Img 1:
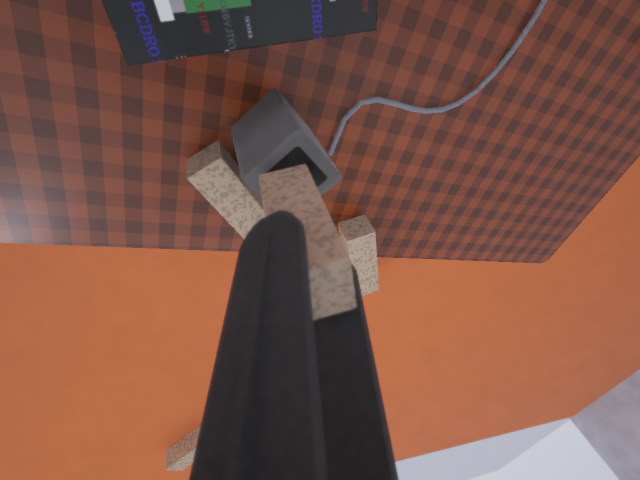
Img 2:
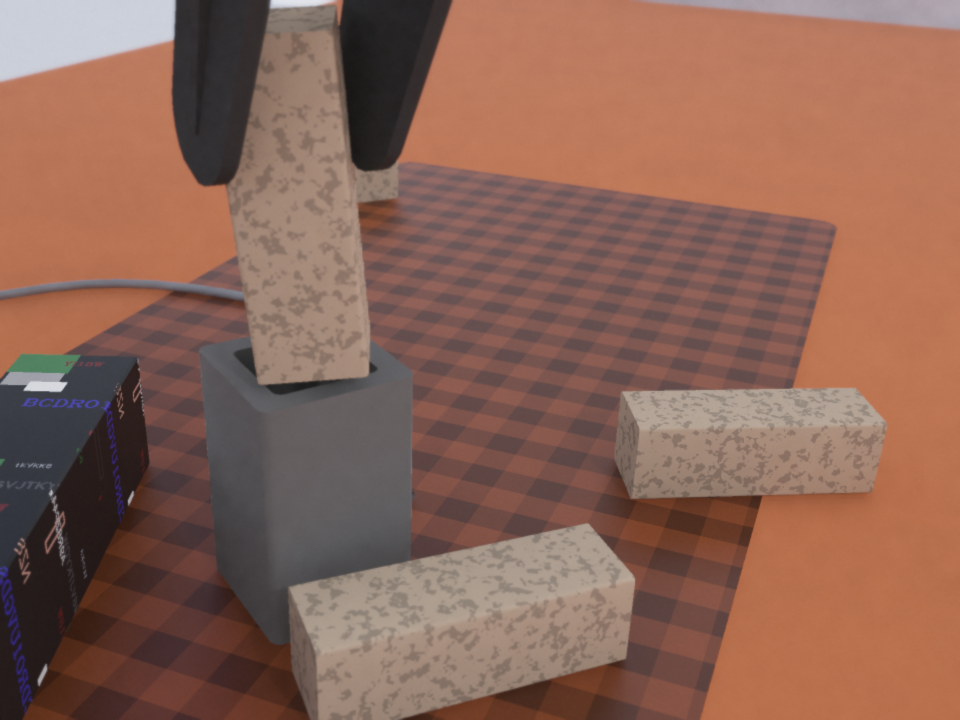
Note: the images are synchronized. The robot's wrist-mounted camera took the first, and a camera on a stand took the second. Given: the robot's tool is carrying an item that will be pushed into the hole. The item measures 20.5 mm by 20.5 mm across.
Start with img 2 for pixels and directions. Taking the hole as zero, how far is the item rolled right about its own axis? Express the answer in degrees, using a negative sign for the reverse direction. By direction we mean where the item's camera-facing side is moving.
-29

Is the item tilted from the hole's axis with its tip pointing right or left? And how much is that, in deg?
right, 5°

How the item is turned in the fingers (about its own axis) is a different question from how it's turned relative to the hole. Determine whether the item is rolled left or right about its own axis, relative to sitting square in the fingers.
left

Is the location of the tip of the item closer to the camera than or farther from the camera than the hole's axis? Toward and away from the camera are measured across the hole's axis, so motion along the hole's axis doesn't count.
closer

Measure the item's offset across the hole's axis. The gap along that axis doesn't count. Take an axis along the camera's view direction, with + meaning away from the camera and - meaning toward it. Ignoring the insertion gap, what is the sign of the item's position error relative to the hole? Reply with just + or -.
-

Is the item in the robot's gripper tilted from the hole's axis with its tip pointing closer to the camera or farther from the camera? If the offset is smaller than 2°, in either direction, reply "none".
farther

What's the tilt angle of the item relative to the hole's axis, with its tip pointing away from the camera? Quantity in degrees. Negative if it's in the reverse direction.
+3

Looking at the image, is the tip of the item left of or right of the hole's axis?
right

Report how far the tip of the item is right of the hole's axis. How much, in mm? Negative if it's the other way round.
+2.3
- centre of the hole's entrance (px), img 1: (294, 178)
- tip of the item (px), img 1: (287, 191)
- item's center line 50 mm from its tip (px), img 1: (310, 265)
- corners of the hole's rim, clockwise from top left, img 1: (258, 179), (297, 144), (328, 178), (291, 209)
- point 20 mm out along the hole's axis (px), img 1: (306, 204)
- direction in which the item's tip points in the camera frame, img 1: [-0.23, -0.57, 0.79]
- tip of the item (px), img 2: (316, 354)
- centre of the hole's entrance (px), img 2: (304, 361)
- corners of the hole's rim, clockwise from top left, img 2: (229, 351), (329, 330), (381, 370), (276, 396)
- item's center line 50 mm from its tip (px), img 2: (282, 97)
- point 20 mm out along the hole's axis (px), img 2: (301, 266)
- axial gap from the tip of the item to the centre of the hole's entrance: 3.6 mm
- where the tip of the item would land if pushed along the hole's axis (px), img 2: (316, 371)
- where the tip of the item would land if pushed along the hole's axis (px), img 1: (285, 186)
